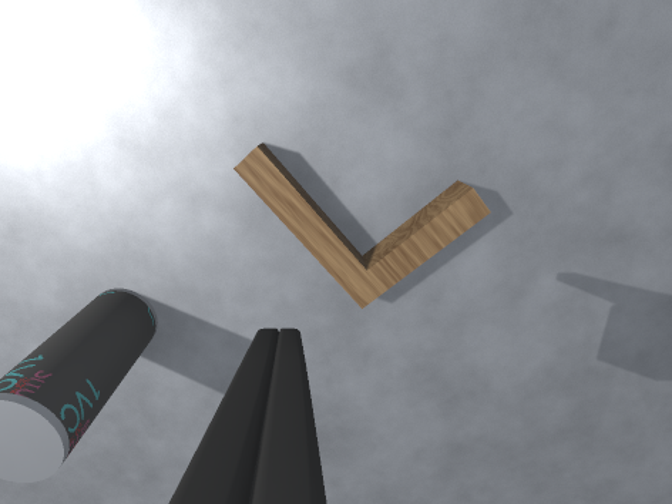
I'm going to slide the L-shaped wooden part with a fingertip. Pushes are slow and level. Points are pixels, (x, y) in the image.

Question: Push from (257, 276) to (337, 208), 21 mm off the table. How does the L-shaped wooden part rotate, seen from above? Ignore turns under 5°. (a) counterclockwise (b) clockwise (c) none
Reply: b
